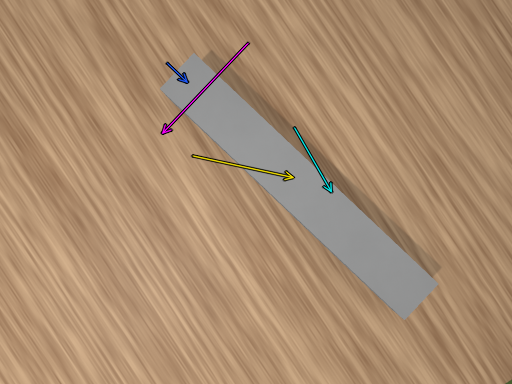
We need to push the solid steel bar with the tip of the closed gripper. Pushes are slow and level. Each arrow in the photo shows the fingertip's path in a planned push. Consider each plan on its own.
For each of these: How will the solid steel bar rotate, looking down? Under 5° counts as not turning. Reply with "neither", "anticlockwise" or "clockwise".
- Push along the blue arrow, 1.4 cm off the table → neither
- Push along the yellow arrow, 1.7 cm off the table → clockwise
